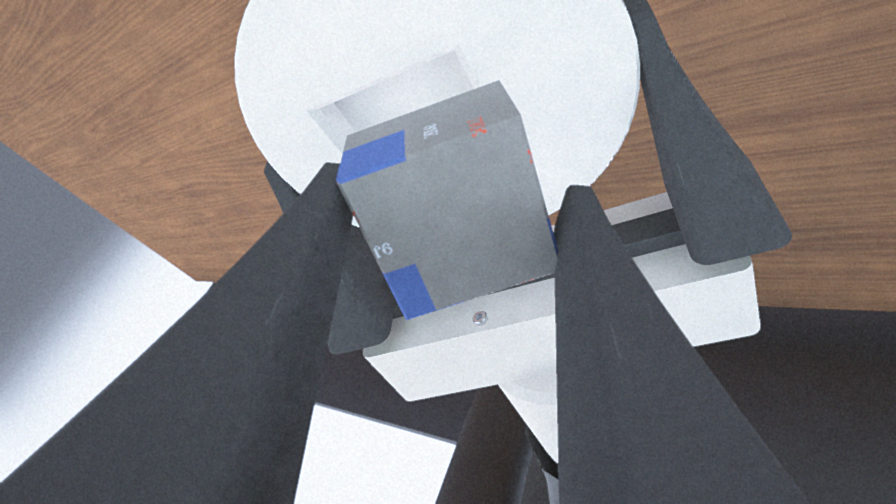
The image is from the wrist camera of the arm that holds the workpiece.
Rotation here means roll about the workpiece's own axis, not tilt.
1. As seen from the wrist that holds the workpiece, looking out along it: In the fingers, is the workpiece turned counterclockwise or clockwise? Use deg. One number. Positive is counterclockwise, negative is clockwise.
23
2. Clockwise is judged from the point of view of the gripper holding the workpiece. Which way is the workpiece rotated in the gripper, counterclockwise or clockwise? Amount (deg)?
Counterclockwise, 23°
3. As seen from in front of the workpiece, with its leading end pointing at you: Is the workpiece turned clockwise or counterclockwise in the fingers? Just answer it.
Clockwise
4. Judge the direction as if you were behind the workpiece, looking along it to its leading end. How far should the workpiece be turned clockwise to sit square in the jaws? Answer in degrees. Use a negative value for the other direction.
23
